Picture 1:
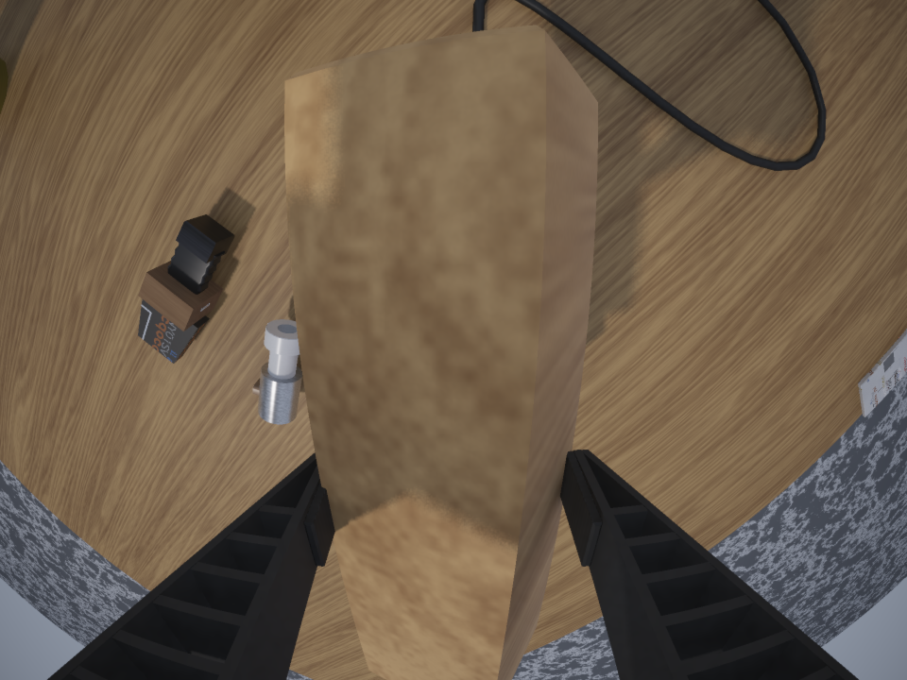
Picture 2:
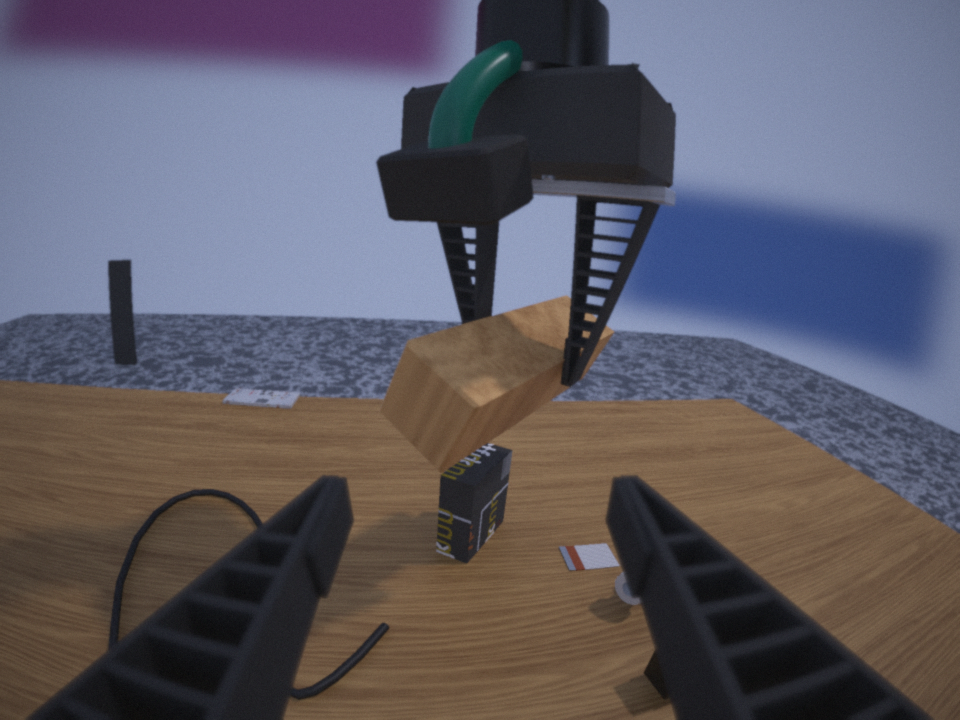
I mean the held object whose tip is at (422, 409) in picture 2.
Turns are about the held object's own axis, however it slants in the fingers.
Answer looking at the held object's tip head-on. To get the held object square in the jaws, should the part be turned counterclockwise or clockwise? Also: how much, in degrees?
Counterclockwise, 26.4 degrees

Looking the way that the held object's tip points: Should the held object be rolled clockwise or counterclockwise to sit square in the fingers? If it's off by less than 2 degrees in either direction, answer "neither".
Clockwise

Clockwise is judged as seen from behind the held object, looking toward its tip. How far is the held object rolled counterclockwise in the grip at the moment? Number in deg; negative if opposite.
+26.4

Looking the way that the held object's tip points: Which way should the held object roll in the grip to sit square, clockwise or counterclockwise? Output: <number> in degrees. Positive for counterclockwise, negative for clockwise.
-26.4
